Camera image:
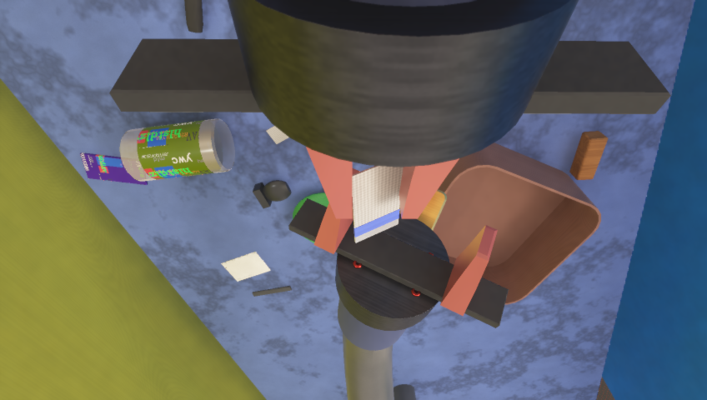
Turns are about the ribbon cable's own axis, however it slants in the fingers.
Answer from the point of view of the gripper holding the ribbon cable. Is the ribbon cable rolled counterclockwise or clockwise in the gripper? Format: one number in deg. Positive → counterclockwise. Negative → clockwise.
26
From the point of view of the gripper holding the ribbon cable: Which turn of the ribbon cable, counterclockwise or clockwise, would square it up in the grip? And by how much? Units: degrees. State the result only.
clockwise, 26 deg
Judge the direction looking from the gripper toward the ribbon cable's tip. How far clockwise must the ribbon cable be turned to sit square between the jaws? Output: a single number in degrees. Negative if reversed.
26
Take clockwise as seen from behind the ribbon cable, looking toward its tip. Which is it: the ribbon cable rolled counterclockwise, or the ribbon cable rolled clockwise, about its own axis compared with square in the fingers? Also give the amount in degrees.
counterclockwise, 26 deg
